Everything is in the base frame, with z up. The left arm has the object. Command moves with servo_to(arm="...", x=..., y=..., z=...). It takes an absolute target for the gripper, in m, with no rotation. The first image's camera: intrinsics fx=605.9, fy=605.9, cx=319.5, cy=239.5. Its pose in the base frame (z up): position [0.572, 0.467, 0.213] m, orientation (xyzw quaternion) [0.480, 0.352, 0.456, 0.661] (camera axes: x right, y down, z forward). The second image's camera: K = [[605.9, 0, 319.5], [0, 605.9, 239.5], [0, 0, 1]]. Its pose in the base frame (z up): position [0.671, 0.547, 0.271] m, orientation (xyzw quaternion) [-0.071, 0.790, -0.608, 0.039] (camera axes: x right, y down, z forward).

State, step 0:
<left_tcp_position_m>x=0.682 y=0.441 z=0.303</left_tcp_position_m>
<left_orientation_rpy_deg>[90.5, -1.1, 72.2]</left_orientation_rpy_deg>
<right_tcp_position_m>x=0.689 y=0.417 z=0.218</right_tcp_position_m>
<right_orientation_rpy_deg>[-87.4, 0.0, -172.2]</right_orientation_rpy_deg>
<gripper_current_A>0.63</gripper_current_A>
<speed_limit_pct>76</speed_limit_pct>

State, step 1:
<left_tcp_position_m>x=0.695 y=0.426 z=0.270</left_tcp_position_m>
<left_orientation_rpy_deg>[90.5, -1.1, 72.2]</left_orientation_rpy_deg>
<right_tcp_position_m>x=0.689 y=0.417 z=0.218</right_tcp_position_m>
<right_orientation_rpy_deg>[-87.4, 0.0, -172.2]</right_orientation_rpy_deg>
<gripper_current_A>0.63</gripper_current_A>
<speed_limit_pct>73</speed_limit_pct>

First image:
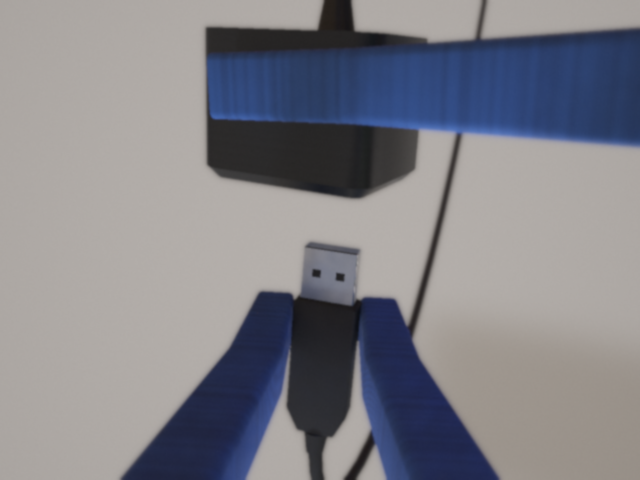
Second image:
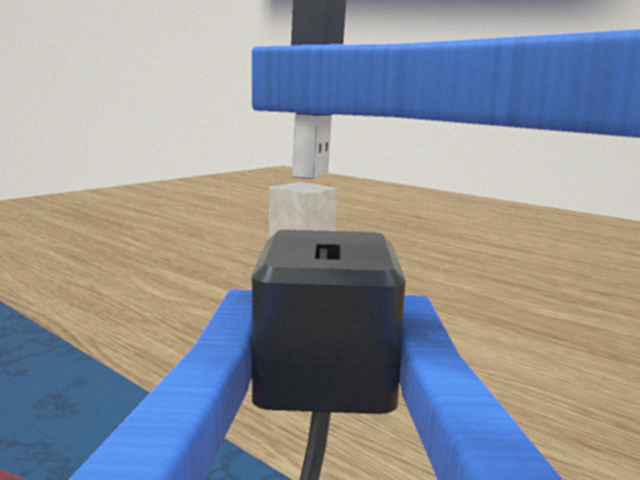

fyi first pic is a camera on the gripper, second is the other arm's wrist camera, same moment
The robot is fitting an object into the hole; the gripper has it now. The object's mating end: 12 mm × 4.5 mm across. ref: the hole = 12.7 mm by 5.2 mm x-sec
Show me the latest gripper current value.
0.63 A
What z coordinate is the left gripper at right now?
0.270
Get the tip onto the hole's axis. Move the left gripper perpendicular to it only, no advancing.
servo_to(arm="left", x=0.691, y=0.425, z=0.270)
